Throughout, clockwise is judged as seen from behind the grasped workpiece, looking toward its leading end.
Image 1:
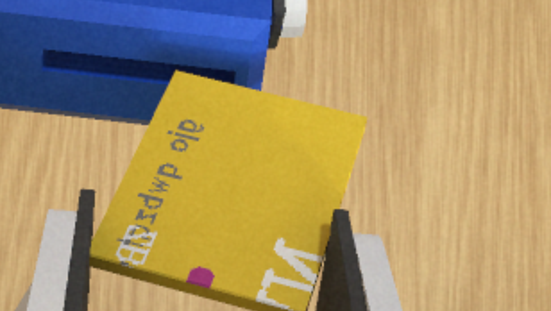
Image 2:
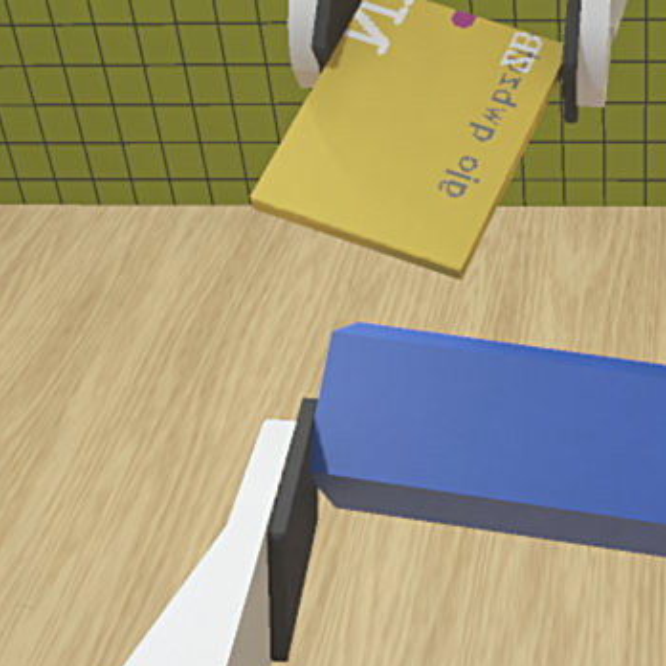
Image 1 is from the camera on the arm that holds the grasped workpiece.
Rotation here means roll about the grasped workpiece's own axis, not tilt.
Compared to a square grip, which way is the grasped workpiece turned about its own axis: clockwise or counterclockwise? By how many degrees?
counterclockwise, 2.1 degrees
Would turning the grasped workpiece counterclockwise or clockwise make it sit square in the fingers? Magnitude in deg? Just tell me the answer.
clockwise, 2.1 degrees
